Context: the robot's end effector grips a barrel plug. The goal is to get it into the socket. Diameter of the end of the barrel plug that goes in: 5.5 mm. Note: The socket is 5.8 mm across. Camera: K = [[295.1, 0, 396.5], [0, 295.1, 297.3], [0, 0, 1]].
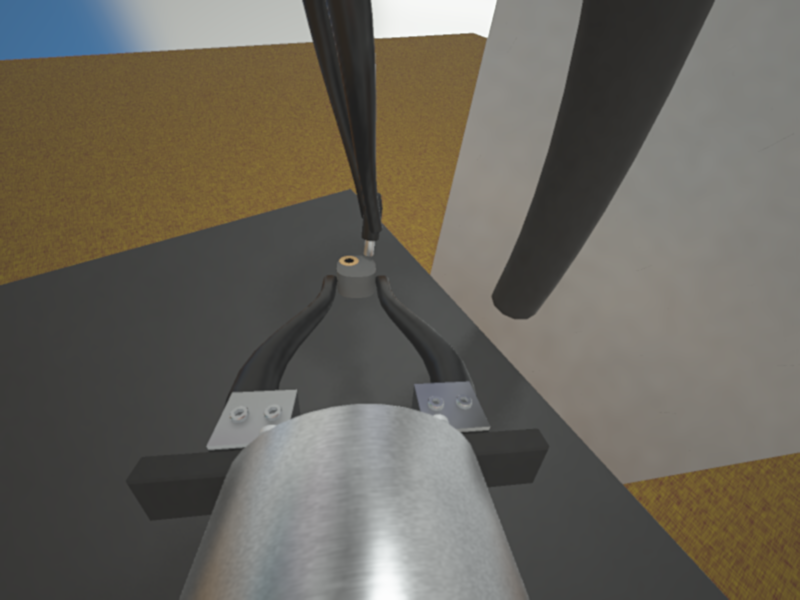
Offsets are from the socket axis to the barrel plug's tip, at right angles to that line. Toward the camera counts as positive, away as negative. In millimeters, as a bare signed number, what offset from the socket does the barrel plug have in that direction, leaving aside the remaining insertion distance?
-3.5

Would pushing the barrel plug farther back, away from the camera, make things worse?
Yes

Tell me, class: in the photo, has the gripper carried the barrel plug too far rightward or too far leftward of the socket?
It has carried it too far rightward.

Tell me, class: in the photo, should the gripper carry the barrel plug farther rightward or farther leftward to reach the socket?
It should carry it farther leftward.

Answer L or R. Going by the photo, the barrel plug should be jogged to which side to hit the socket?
L

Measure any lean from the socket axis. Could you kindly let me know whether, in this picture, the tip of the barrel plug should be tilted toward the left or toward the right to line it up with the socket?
The tip should be tilted toward the right.
